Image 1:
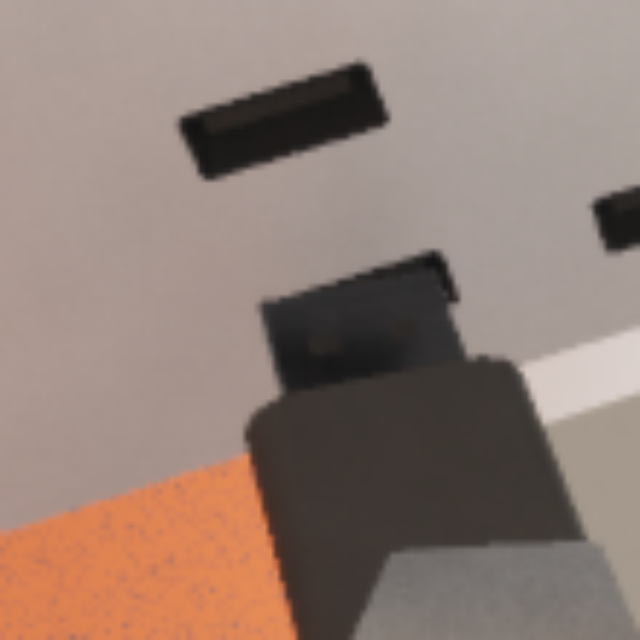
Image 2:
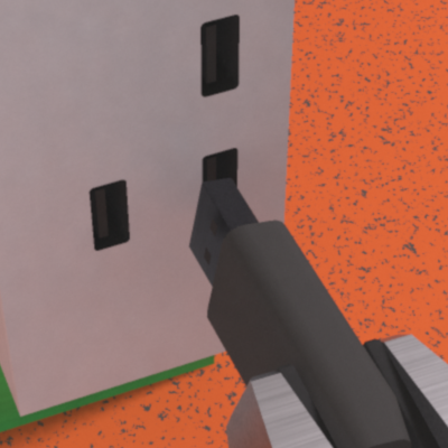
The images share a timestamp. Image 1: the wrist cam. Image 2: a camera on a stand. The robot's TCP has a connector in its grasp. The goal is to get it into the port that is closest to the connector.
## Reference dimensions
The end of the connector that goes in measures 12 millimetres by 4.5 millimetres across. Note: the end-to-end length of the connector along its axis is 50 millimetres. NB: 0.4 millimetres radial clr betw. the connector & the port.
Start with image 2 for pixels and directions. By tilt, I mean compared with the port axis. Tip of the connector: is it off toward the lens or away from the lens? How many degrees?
Away from the lens, 2.3°
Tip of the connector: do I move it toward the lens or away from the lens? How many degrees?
Toward the lens, 2.3°
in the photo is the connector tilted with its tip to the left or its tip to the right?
left
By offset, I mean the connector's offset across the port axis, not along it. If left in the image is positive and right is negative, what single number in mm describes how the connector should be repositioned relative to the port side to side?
-3 mm
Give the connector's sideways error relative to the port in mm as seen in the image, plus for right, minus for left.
-3 mm
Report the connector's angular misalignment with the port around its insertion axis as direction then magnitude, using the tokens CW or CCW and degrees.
CW 11.3
